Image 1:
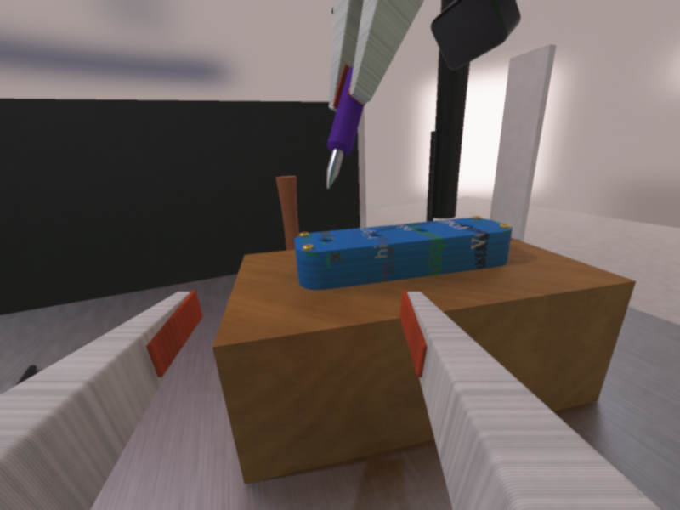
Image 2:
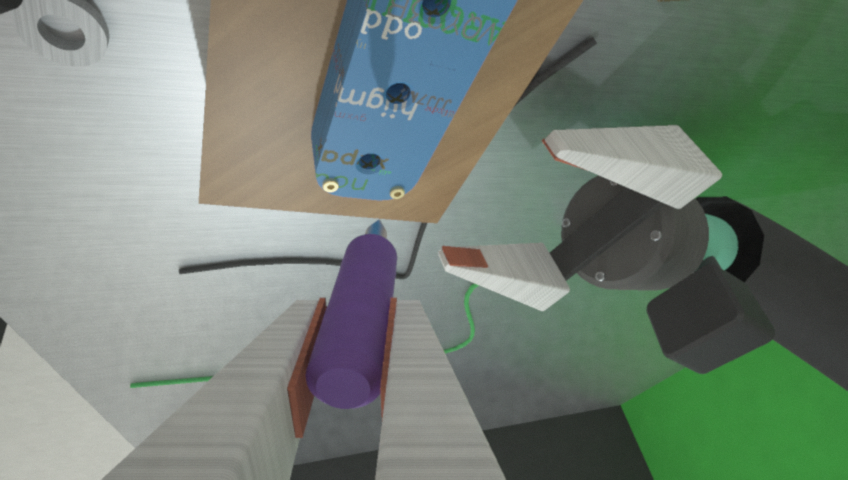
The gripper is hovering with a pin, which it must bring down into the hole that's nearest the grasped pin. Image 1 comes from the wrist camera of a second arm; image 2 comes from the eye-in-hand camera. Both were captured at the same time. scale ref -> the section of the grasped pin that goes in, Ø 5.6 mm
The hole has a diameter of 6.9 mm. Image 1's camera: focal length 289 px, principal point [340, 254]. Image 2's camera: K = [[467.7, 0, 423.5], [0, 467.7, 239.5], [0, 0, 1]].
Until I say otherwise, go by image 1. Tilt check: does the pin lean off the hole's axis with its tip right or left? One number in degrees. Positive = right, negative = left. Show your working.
Tip at [327, 188]
30 mm back along its center line: [343, 131]
If it were straight, that would be at [323, 119]
The difference has a component of 20.7 px right
At about 2.14 px/mm, that's 20.7 / 2.14 = 9.7 mm
Its rear end leans asin(9.7 / 30) = 19° that way, so its tip points left
Final answer: -19
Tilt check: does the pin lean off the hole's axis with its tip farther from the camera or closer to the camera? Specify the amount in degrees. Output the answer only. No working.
26 degrees closer
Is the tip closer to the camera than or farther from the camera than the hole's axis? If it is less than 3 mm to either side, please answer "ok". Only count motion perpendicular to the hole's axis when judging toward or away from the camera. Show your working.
Image 1: tip at [327, 188], hole at [327, 239]
Image 2: tip at [379, 220], hole at [370, 164]
Let g be the gap along the axis, d the offset away from image 1's camera, and s the offset to the right in image 1
s ≈ 2.0 mm
In image 1 it looks 24.0 mm out along the axis: 0.96 g + 0.28 d = 24.0
In image 2 it looks -0.8 mm across the axis (right is positive): -0.83 d + 0.56 s = -0.8
Solving: g = 24.3 mm, d = 2.3 mm
Final answer: ok
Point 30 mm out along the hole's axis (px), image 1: [322, 177]
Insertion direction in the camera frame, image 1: [0.05, 0.94, 0.33]
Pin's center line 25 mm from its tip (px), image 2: [369, 265]
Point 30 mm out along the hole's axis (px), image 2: [386, 243]
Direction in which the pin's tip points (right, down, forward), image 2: [0.00, -0.44, 0.90]
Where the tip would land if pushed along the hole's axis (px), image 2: [365, 157]
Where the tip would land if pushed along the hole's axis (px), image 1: [330, 237]
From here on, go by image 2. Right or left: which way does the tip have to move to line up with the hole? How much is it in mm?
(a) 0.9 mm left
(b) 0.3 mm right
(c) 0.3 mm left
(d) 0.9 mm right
d
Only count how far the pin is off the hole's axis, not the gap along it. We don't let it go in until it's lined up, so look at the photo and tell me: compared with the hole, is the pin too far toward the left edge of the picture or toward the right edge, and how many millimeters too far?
Toward the left edge, 0.9 mm
